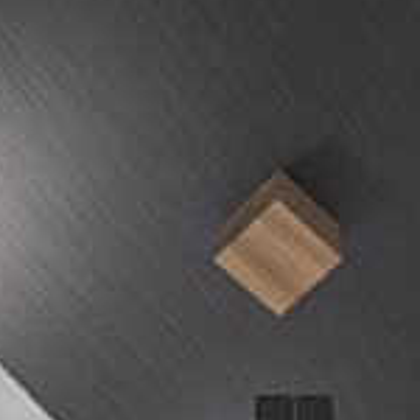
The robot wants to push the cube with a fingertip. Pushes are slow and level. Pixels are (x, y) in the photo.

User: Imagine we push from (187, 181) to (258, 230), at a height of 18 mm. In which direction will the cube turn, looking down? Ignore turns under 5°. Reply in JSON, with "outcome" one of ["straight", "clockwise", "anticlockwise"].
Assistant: {"outcome": "straight"}
